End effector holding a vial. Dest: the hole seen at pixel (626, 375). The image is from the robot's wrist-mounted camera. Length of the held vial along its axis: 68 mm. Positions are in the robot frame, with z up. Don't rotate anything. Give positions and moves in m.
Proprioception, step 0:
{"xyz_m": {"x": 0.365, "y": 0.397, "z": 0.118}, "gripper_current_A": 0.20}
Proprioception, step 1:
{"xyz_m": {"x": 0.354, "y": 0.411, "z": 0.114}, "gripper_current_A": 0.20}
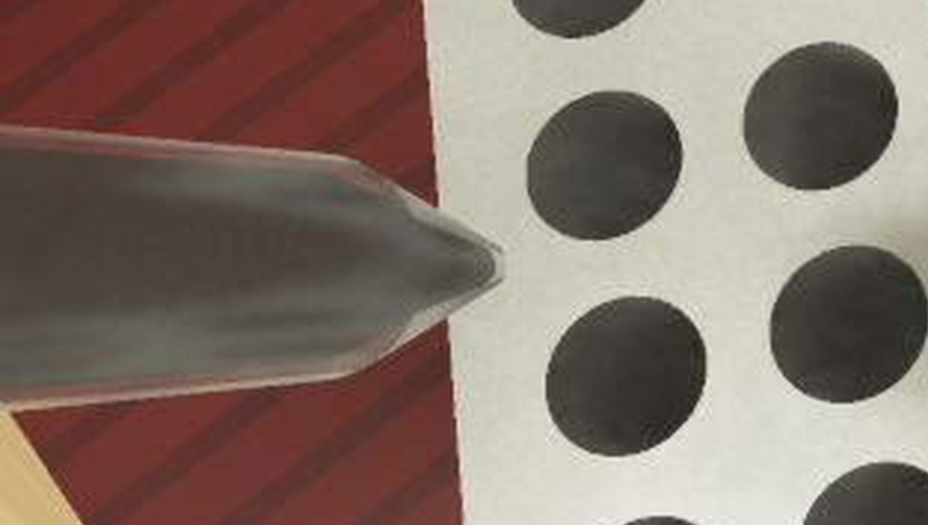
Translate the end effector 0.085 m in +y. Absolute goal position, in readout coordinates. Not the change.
{"x": 0.354, "y": 0.496, "z": 0.114}
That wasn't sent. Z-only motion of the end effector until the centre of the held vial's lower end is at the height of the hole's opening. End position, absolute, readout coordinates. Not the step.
{"x": 0.354, "y": 0.411, "z": 0.085}
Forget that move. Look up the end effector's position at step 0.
{"x": 0.365, "y": 0.397, "z": 0.118}
